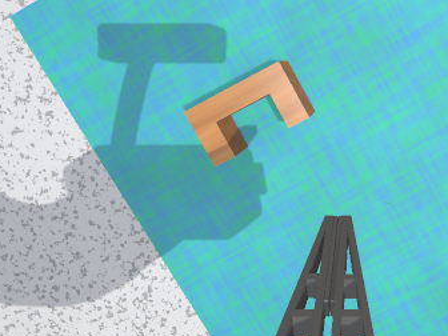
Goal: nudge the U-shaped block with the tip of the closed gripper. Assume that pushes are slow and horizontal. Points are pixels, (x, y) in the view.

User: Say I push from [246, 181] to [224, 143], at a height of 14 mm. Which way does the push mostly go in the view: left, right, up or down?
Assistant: up

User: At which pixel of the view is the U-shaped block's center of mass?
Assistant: [249, 106]

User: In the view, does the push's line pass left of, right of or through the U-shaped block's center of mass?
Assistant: Left of it

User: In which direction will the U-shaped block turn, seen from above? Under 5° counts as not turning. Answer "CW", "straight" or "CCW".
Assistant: CW
